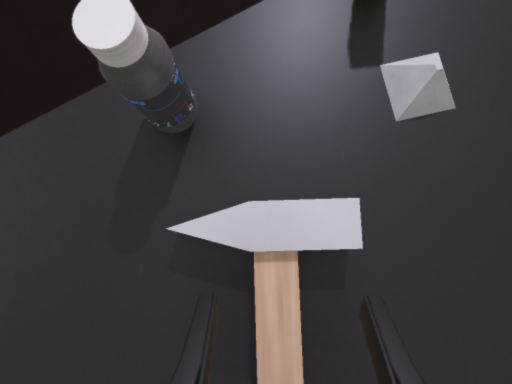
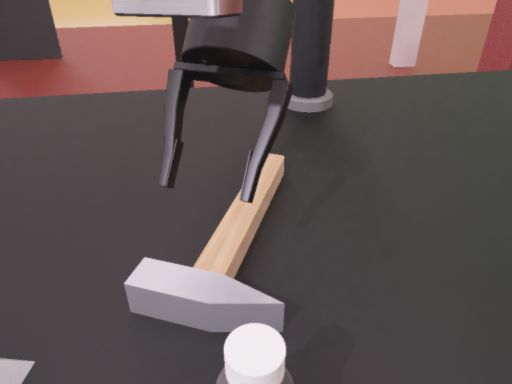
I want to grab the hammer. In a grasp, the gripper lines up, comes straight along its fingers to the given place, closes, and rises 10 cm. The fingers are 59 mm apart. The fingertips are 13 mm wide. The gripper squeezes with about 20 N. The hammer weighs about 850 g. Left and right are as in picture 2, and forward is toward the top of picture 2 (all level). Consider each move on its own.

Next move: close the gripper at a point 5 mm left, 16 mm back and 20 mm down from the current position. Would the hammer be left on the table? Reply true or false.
true

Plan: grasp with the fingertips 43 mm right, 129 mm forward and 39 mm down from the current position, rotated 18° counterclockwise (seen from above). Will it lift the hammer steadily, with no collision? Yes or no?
No

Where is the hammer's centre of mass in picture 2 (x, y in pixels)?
(200, 285)
